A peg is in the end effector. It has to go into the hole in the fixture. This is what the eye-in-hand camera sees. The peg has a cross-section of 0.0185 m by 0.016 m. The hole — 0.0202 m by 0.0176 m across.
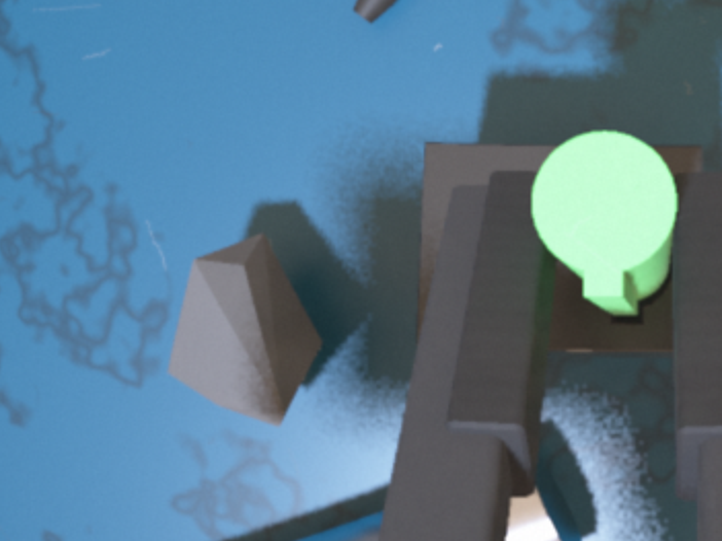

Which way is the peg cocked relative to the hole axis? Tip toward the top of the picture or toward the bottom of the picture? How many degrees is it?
0°

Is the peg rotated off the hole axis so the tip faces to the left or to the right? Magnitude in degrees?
0°

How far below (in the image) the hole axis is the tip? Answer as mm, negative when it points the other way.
-0.6

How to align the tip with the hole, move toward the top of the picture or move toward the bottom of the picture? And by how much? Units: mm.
down, 0.6 mm
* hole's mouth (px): [626, 264]
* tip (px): [625, 258]
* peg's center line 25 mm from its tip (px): [621, 246]

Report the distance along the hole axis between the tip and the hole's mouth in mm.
Hard to tell when looking along the axis: roughly 0 to 18 mm. A side view would settle it.
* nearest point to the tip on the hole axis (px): [625, 262]
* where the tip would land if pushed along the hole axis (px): [627, 261]
